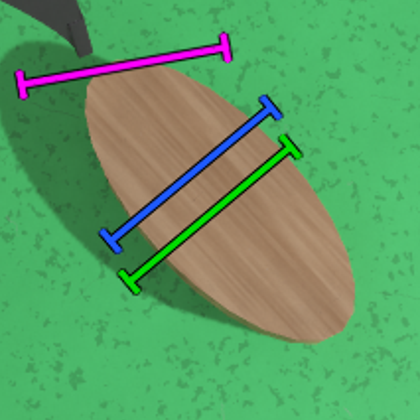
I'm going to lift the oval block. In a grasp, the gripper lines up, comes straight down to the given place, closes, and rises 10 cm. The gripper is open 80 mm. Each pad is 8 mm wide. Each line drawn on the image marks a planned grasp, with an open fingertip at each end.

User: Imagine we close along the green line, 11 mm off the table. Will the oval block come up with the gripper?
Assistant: Yes.
